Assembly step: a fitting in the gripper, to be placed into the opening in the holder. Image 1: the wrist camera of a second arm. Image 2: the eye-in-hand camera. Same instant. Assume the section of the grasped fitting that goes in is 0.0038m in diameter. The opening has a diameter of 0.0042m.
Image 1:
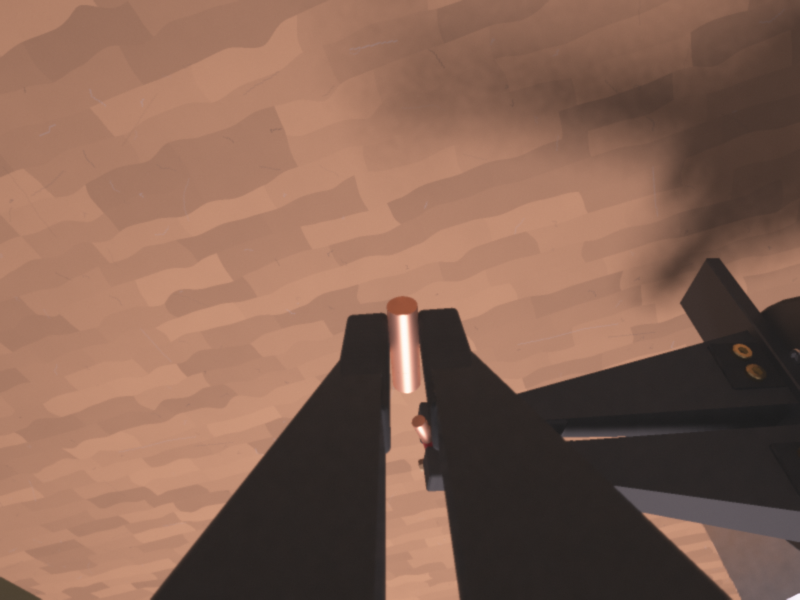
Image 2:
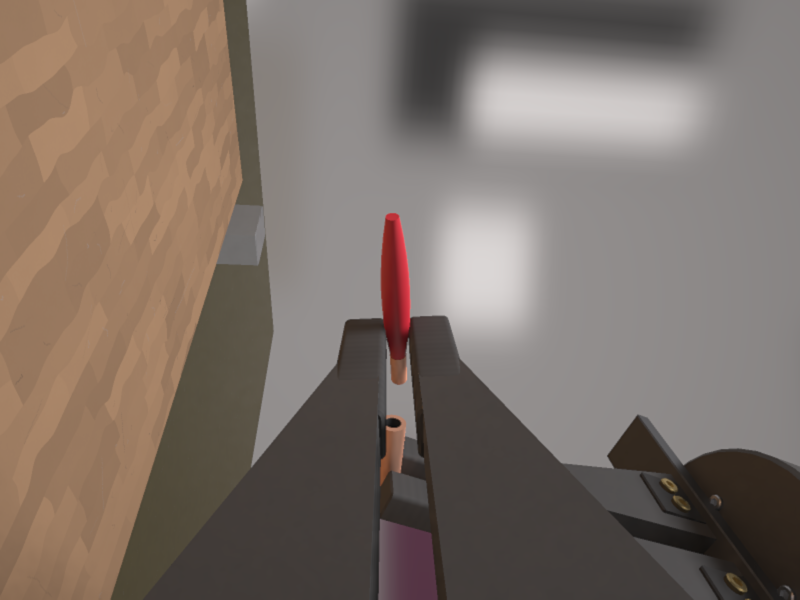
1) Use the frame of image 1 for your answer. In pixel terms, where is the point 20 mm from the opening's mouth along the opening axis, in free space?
[409, 434]
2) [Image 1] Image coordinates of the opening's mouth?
[406, 382]
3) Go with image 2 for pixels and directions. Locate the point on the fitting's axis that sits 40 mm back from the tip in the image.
[393, 241]
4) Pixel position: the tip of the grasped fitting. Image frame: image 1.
[418, 421]
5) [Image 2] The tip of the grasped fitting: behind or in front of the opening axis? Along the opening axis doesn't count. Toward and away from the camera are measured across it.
In front
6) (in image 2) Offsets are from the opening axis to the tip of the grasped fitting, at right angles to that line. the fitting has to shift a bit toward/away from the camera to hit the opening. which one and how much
away, 2.4 mm
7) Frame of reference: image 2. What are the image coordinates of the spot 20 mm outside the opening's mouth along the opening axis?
[400, 354]
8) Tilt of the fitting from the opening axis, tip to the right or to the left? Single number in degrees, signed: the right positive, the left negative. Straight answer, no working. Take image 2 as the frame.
6
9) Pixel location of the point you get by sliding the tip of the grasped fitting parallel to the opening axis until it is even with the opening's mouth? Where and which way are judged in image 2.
[393, 428]
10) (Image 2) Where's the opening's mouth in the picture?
[393, 422]
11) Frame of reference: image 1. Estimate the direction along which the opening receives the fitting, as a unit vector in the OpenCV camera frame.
[-0.05, -0.79, -0.62]
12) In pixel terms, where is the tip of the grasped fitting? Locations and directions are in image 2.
[399, 379]
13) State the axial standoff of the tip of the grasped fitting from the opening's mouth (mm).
14.7 mm
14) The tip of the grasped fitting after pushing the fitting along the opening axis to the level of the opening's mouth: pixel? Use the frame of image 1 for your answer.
[416, 381]
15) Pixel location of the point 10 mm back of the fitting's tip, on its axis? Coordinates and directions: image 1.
[428, 439]
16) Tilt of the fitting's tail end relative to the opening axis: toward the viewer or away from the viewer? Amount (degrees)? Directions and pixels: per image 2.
Toward, 17 deg
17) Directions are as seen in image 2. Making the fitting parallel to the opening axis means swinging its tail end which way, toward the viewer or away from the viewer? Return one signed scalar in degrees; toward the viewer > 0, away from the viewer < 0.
-17
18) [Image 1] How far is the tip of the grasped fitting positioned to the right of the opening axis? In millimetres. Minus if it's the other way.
2.4
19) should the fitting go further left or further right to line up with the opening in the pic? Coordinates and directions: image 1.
further left
